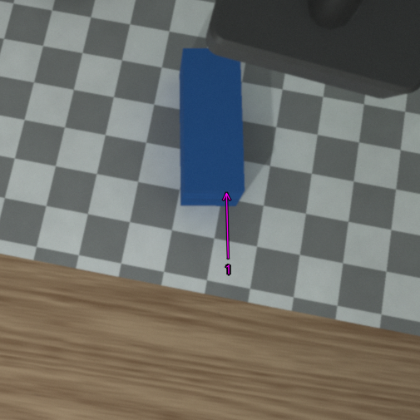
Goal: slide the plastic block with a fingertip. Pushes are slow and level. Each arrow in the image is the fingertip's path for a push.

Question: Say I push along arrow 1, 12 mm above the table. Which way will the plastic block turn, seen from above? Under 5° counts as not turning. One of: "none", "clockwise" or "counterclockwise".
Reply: none
